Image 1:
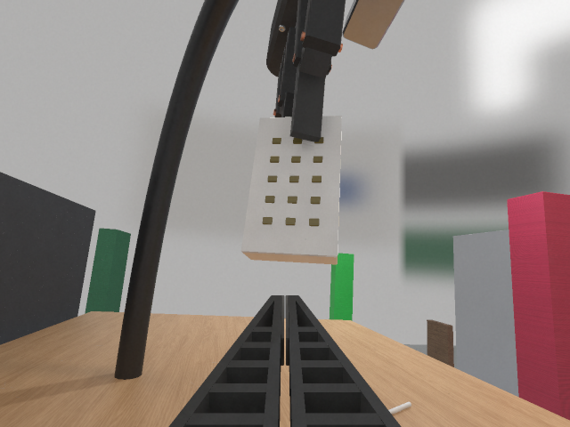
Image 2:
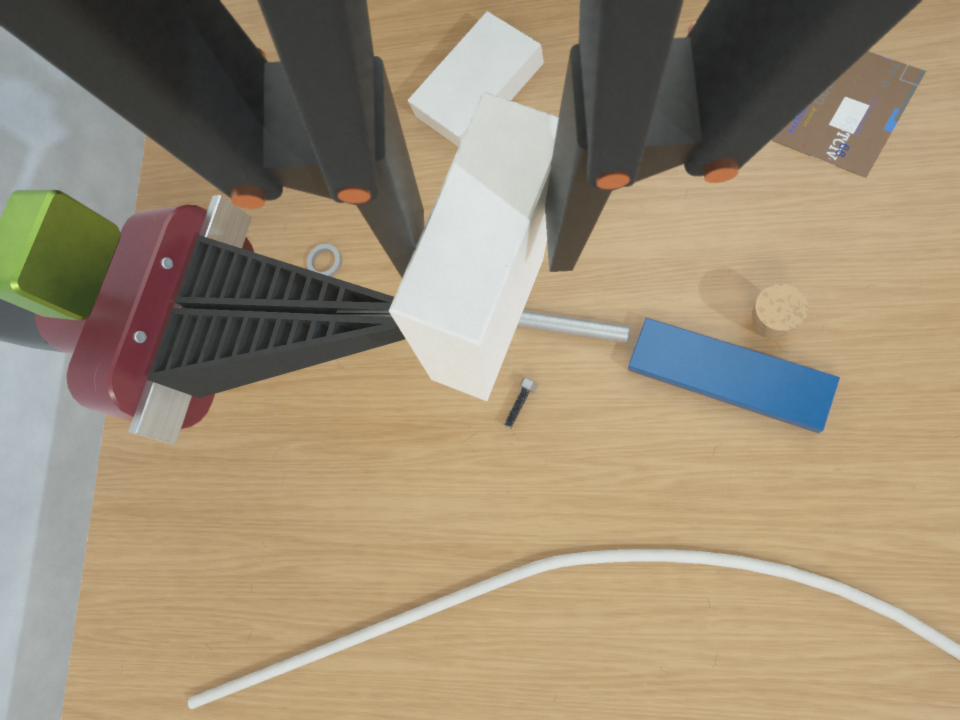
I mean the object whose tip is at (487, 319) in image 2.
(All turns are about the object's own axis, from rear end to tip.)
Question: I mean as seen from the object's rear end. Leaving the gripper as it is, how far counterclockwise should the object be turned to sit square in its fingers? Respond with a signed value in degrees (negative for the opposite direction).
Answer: 24.2

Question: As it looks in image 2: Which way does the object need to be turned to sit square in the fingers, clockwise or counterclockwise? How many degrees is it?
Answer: counterclockwise, 24.2°

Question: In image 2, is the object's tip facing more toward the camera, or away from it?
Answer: away
